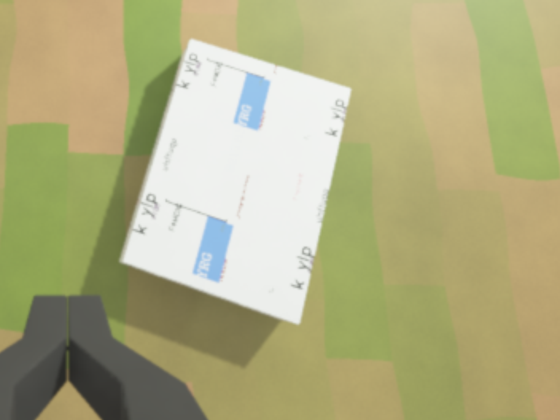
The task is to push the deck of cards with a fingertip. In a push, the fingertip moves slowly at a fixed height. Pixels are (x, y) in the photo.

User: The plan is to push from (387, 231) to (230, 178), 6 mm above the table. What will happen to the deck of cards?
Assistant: It slides along with almost no turn.
